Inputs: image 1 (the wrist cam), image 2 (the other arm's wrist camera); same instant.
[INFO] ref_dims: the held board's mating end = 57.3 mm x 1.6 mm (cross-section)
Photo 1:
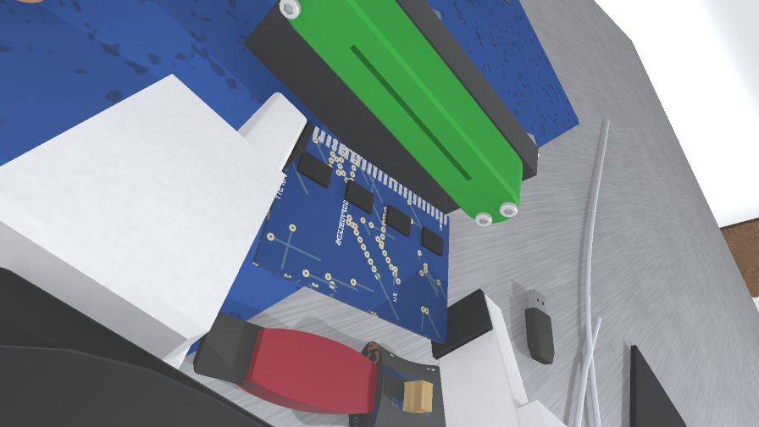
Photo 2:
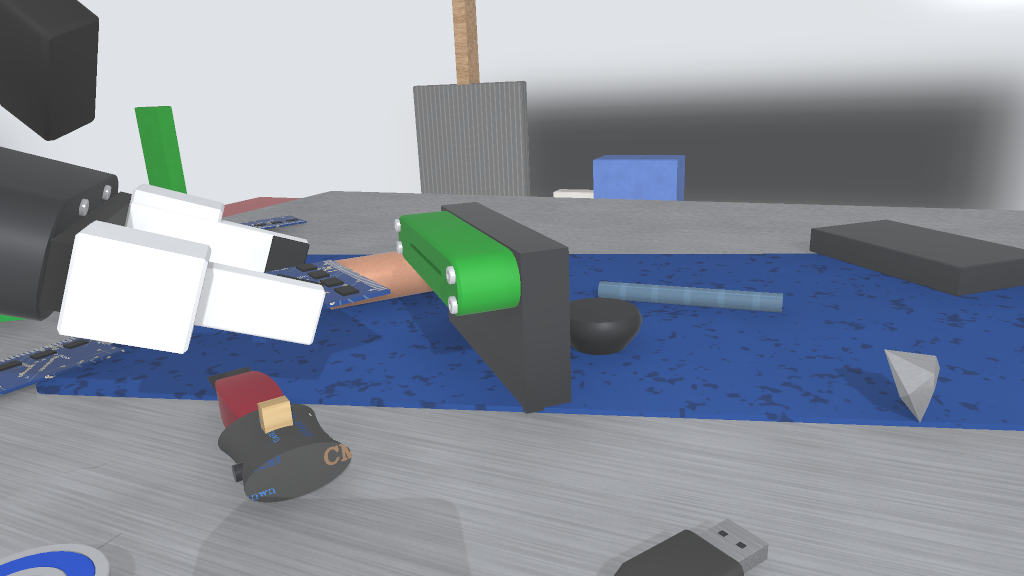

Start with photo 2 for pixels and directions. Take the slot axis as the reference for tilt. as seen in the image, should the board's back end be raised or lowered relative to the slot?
it should be raised.

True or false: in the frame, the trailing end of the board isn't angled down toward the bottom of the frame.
False

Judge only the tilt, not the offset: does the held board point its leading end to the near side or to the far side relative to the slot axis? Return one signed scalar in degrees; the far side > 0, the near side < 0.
14

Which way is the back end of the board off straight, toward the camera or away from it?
Toward the camera, by 14°.

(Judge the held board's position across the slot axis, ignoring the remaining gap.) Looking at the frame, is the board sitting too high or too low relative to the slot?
Too low

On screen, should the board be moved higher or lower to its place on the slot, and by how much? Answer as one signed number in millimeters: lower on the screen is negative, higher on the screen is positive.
+4 mm

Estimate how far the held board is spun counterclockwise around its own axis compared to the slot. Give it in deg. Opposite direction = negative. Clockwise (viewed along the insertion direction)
0

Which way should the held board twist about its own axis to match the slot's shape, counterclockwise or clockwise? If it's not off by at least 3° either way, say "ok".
ok

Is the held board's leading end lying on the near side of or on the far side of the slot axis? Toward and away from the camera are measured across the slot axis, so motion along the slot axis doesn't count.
far side

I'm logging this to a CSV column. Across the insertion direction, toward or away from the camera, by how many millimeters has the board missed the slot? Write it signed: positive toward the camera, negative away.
-1
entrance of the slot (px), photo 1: (415,118)
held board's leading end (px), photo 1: (382,173)
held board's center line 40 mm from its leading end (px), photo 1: (363,309)
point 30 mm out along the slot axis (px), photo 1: (389,178)
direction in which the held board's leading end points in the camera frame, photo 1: [0.11, -0.83, 0.54]
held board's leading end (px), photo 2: (358,275)
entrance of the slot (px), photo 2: (423,256)
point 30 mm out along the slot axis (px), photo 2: (345,266)
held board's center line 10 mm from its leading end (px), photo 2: (333,280)
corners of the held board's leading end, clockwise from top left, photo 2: (332,259), (389,288), (390,293), (332,263)
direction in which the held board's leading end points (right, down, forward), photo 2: [0.82, -0.21, 0.53]
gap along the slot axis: 25 mm
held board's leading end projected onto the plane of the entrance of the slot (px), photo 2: (423,266)
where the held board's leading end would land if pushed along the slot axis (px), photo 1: (405,123)

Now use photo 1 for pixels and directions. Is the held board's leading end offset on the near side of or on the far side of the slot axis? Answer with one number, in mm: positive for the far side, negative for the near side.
3

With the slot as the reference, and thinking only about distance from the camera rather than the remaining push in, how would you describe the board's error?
Further from the camera than the target

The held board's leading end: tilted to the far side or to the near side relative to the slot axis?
near side
